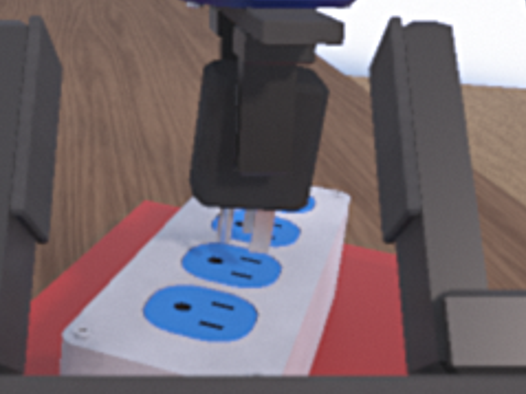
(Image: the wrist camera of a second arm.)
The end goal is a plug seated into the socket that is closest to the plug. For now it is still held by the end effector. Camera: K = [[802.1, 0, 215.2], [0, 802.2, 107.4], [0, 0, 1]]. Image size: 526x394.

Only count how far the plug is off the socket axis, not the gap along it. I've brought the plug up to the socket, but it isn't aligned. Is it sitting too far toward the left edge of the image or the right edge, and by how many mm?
The right edge, 1.7 mm

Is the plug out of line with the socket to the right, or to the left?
right

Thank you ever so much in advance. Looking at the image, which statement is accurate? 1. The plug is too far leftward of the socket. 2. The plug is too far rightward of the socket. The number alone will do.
2

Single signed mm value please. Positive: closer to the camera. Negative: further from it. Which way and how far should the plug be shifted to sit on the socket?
-7.2

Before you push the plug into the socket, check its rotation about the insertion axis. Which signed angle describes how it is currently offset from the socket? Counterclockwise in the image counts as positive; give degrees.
+25°

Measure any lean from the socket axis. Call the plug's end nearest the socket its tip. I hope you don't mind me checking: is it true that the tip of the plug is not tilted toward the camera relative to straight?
Yes

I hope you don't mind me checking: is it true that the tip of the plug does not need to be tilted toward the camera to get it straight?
No

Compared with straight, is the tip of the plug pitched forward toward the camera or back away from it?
The tip is pitched back away from the camera.
